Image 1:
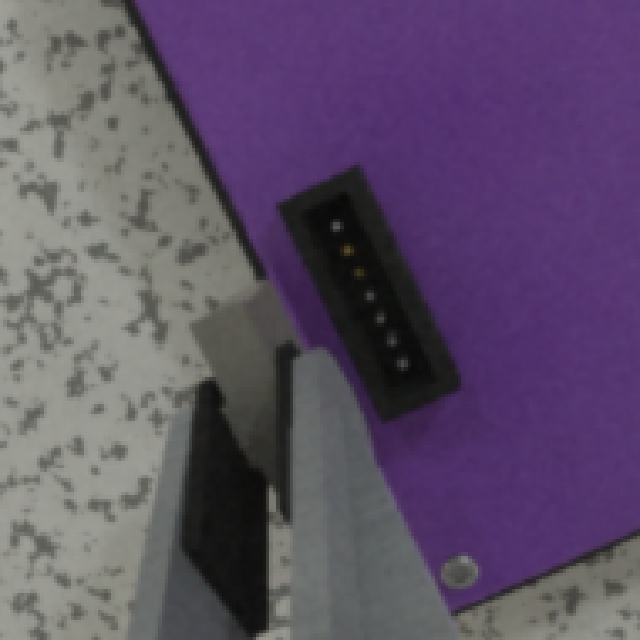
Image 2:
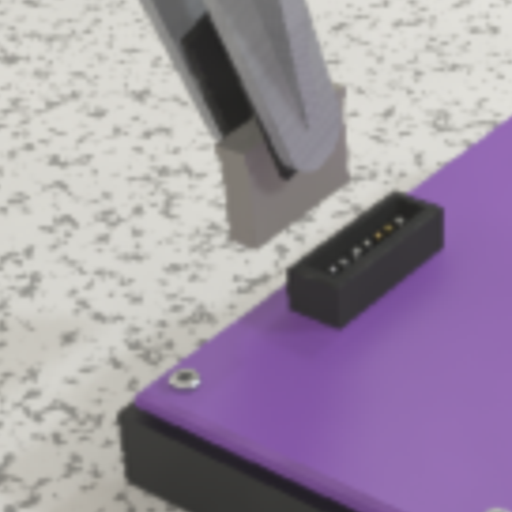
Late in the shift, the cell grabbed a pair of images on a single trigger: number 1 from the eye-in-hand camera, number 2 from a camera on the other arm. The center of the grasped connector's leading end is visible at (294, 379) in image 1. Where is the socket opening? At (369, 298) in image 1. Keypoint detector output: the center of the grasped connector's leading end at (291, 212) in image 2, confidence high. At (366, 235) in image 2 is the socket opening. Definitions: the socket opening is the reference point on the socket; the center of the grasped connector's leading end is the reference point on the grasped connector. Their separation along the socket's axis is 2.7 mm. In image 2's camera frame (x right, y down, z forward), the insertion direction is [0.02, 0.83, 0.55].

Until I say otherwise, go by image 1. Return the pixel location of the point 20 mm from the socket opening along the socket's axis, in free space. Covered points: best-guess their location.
(359, 330)
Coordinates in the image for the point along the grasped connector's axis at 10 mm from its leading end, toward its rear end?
(282, 403)
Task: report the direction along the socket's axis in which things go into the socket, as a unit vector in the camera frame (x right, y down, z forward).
[0.11, -0.11, 0.99]
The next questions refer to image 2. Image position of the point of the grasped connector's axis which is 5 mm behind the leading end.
(289, 185)
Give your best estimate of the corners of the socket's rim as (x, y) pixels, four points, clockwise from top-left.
(304, 264), (396, 196), (426, 207), (335, 277)
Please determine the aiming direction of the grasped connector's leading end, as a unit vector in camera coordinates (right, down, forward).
[0.06, 0.83, 0.55]
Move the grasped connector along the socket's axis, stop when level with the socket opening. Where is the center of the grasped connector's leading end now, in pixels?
(292, 226)
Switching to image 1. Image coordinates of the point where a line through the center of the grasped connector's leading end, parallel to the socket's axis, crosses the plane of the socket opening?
(297, 374)
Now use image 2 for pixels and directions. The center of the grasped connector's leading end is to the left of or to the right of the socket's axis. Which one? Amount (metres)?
0.0119 m left
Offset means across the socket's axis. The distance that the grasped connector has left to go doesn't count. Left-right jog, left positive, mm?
-11.9 mm
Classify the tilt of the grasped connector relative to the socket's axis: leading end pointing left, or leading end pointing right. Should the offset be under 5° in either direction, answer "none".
none
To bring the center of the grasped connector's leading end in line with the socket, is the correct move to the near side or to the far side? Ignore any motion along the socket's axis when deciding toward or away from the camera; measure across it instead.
near side
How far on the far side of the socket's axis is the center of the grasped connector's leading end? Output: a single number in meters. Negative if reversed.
0.0037
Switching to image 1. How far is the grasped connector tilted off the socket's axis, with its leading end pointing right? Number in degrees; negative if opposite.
1
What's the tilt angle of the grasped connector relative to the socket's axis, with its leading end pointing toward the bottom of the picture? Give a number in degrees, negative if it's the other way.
-2
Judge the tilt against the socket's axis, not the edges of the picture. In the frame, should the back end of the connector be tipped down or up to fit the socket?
up
